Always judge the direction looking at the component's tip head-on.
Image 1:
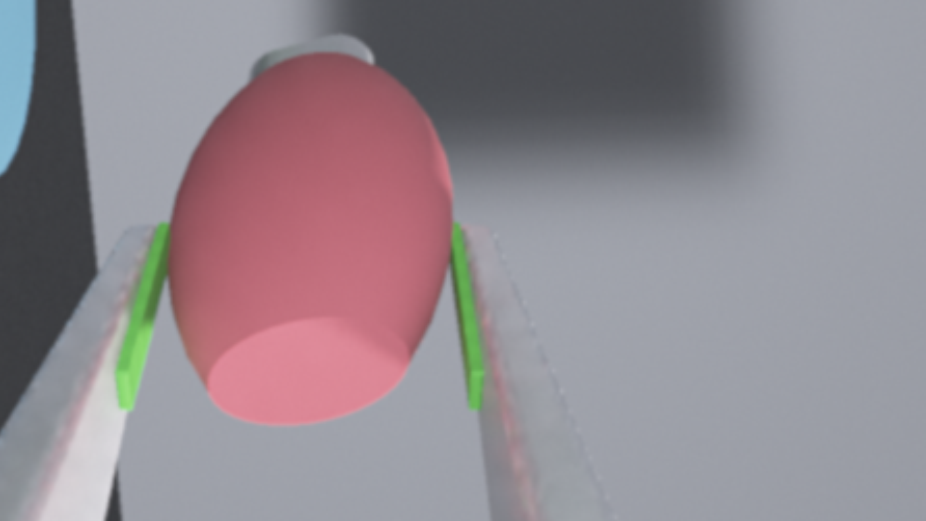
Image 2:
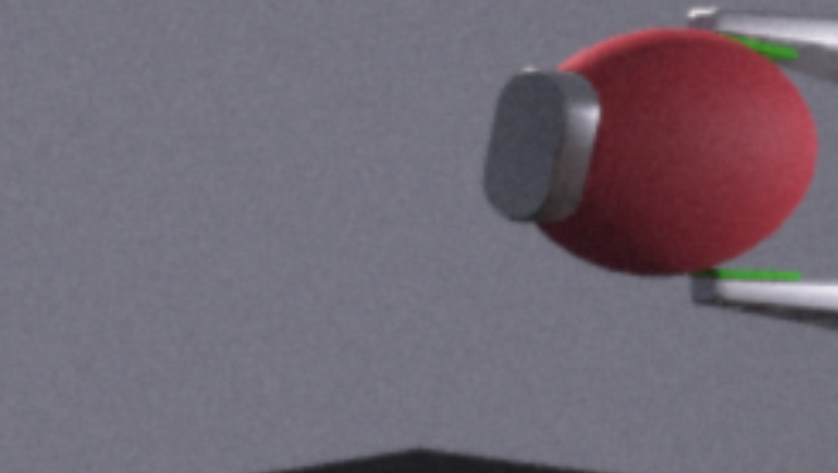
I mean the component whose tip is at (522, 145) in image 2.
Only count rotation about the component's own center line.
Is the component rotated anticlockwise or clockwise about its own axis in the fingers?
clockwise
